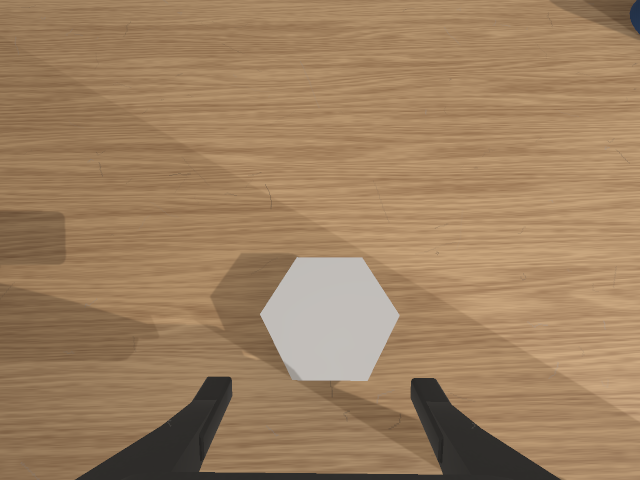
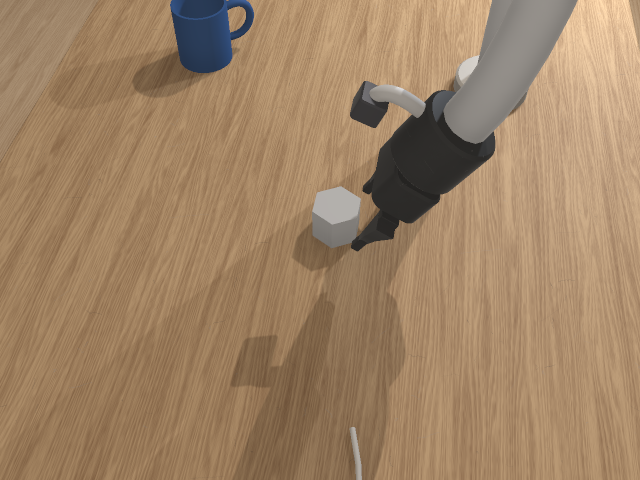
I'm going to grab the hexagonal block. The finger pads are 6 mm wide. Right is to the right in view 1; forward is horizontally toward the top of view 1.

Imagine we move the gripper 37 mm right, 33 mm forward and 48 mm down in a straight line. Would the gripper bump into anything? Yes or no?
Yes
